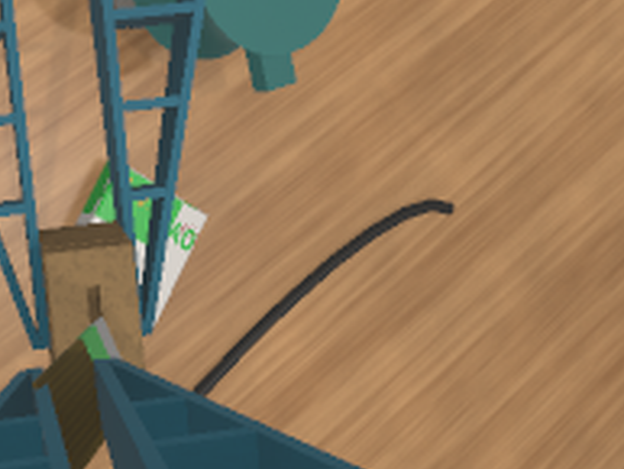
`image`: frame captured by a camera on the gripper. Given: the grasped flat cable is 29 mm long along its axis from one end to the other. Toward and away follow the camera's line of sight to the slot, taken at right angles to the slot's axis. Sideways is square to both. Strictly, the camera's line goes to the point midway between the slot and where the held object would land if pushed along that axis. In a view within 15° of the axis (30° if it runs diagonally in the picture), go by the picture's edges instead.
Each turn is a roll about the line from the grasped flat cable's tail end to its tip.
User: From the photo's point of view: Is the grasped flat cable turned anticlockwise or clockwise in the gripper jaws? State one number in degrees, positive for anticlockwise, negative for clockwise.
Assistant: 19
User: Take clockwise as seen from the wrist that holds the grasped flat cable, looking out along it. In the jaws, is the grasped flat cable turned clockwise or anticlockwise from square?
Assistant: Anticlockwise
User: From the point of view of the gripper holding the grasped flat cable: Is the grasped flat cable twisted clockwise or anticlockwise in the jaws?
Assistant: Anticlockwise
